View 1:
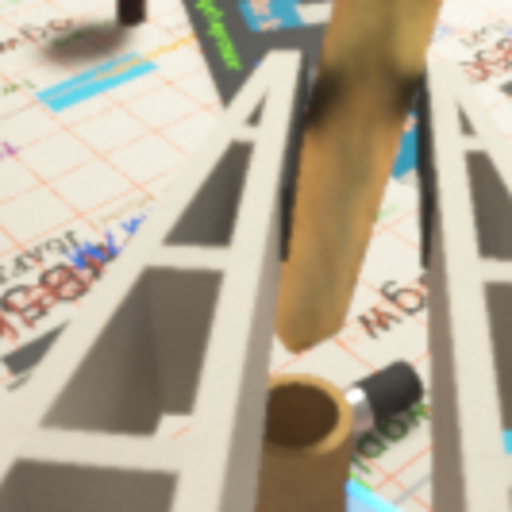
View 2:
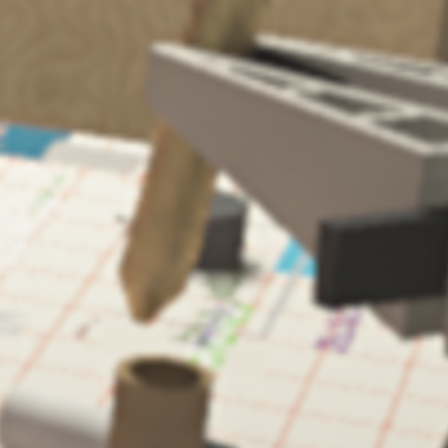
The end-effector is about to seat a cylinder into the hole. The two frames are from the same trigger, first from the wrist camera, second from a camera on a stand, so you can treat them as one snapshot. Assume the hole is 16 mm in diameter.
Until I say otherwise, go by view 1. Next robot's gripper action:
Swing the cylinder's upper end 10.6° to the left, pivoting on its tip. Move the cylinder 9.9 mm toward the viewer. Then guide it straight in.
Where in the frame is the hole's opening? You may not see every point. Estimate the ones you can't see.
[295, 414]
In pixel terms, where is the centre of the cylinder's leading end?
[294, 346]
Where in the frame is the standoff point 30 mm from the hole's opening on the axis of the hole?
[295, 294]
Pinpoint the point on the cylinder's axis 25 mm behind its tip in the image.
[321, 245]
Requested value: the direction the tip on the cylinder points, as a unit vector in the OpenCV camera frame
[-0.22, 0.78, 0.58]
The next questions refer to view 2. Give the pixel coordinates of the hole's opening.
[164, 372]
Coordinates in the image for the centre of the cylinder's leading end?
[140, 322]
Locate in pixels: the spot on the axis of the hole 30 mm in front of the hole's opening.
[180, 238]
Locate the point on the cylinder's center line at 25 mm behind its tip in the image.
[171, 211]
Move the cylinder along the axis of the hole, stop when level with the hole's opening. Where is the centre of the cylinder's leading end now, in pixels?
[136, 355]
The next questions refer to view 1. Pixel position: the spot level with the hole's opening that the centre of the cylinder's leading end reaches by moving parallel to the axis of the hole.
[294, 374]
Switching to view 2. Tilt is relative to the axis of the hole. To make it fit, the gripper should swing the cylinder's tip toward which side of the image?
Right
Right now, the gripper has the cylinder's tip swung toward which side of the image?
Left
